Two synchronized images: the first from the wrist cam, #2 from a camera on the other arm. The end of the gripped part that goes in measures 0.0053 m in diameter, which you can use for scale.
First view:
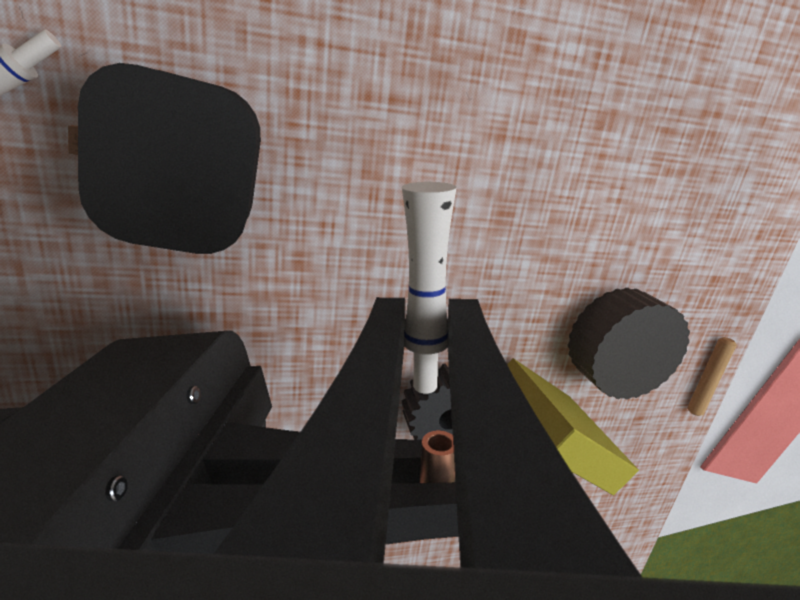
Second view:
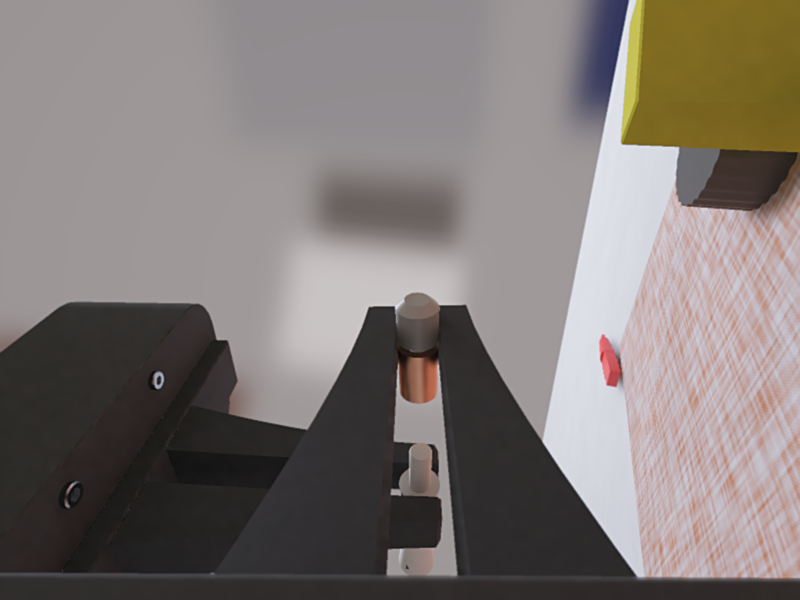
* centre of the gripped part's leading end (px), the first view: (425, 386)
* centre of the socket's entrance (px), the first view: (440, 442)
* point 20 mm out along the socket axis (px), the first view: (445, 371)
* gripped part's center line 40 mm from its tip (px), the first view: (428, 212)
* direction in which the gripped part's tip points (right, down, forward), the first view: [0.01, 0.90, 0.43]
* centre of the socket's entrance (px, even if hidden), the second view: (418, 389)
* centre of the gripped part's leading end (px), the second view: (420, 451)
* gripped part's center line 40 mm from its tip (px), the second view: (416, 549)
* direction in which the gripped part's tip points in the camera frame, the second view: [0.00, -0.86, -0.51]
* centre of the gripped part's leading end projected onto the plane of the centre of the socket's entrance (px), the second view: (420, 403)
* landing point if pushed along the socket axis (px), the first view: (422, 440)

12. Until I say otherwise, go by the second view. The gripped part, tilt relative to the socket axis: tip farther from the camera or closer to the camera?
farther

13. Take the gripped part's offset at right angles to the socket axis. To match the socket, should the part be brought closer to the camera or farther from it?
Farther

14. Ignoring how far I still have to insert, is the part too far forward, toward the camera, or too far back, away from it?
It's too far forward.

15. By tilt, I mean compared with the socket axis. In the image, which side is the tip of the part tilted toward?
Right
